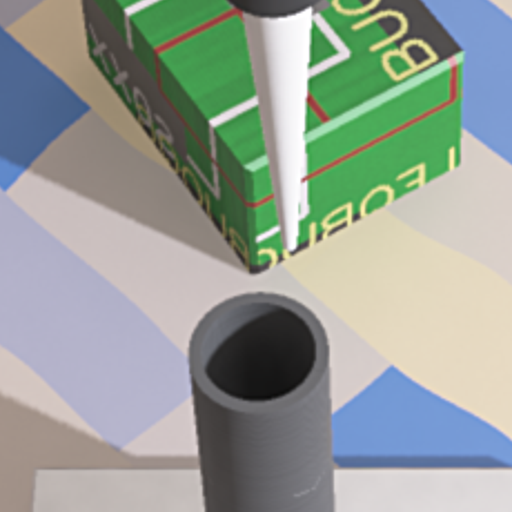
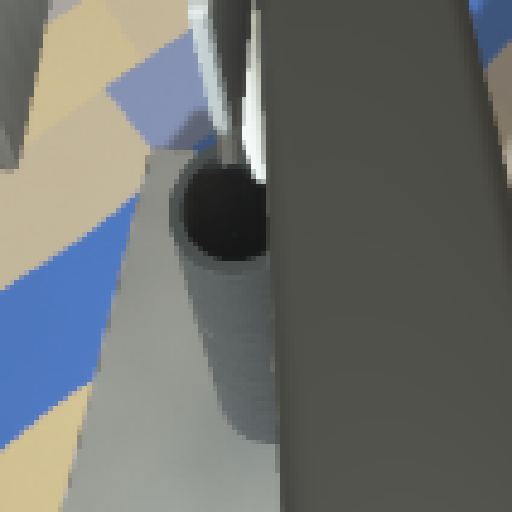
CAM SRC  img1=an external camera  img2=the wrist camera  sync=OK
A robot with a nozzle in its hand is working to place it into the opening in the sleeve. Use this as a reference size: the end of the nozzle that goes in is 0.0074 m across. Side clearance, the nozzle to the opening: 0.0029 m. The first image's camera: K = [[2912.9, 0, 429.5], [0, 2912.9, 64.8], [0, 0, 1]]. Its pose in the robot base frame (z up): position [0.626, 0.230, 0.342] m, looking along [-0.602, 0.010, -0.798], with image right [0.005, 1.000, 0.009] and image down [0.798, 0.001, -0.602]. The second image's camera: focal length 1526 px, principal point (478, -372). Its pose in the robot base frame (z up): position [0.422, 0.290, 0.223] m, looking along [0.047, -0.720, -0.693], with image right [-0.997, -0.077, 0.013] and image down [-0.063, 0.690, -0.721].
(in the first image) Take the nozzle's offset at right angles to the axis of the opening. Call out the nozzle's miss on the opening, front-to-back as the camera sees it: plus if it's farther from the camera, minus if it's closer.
+4.1 mm

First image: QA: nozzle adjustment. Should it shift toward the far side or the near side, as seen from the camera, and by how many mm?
Near side, 4.1 mm

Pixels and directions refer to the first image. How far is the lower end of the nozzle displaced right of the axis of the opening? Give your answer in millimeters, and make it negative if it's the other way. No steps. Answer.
4.2

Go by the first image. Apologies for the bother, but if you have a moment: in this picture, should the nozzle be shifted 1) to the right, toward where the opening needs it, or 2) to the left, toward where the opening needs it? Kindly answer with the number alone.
2

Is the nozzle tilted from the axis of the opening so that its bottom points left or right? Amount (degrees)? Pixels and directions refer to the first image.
0°

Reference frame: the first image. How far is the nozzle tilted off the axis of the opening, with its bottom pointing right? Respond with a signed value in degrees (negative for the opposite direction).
0

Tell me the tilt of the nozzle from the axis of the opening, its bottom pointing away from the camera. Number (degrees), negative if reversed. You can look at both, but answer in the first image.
0
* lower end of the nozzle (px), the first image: (289, 245)
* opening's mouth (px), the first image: (258, 351)
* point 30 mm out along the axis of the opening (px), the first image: (247, 203)
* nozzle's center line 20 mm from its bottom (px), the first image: (283, 139)
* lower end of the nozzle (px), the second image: (261, 174)
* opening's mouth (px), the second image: (240, 203)
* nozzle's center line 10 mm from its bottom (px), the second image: (253, 126)
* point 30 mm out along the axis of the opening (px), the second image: (211, 63)
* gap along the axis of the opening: 15.3 mm
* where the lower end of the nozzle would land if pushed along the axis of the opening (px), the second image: (273, 239)
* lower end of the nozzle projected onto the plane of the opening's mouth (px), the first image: (293, 318)

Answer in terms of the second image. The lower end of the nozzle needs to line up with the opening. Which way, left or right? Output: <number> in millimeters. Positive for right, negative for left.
-2.8
